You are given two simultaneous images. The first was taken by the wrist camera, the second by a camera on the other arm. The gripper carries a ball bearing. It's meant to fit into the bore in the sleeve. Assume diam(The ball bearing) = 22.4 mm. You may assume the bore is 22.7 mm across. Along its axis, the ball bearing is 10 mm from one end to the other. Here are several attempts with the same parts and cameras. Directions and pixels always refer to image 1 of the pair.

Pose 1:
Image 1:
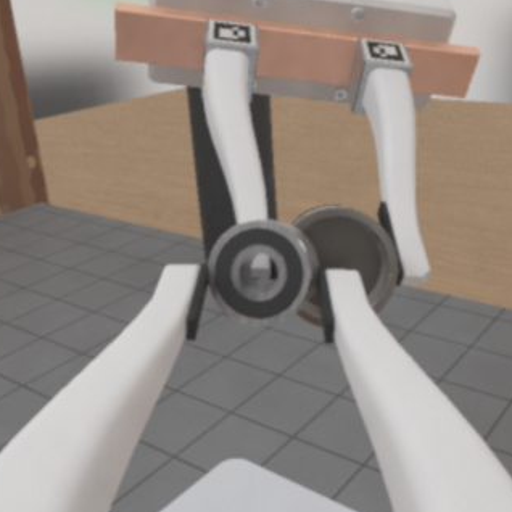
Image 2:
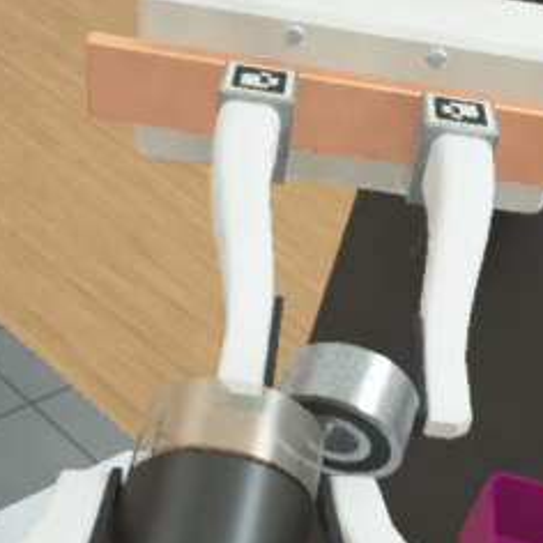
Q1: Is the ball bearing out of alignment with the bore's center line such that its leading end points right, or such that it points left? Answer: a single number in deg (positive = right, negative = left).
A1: 10
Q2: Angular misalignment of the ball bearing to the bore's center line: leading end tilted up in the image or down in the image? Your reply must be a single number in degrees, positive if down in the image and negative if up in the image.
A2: 2
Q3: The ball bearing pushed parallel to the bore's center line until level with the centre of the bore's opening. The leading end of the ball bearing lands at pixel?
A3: (270, 268)
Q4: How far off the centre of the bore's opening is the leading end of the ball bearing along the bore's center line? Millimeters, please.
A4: 3 mm

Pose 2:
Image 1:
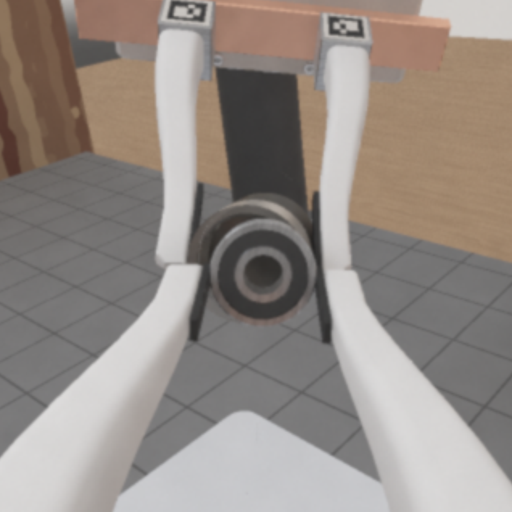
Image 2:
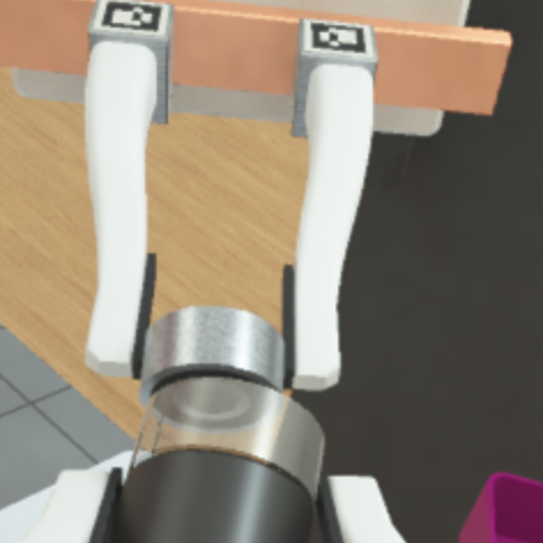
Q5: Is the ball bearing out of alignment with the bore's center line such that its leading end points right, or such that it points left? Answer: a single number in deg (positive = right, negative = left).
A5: -8
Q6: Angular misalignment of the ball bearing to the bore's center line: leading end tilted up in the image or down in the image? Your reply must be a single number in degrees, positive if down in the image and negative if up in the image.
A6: 4
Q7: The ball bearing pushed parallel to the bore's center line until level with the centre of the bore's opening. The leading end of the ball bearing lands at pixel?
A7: (266, 264)
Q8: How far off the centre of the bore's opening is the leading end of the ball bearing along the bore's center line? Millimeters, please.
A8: 5 mm
